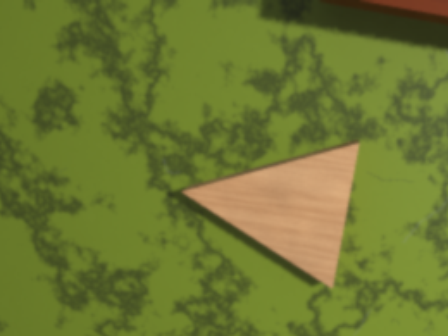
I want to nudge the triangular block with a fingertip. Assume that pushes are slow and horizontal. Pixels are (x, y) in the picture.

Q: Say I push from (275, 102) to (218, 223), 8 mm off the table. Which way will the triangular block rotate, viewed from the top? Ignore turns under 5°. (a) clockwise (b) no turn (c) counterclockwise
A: c

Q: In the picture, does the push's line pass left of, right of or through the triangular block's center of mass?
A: Left of it

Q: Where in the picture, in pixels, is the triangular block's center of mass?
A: (292, 207)

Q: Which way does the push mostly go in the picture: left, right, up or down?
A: down
